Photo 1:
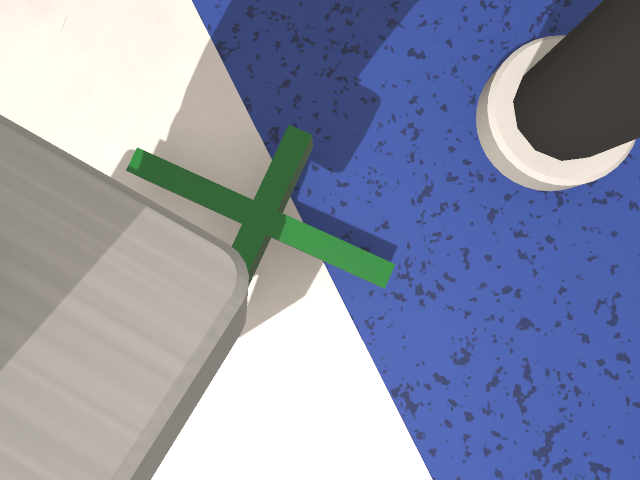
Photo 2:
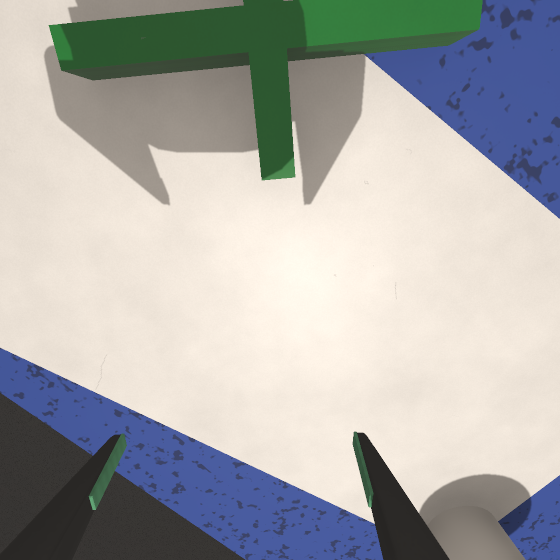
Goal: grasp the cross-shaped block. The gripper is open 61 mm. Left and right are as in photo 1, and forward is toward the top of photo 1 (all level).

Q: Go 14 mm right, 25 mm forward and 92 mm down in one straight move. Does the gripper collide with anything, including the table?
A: No.
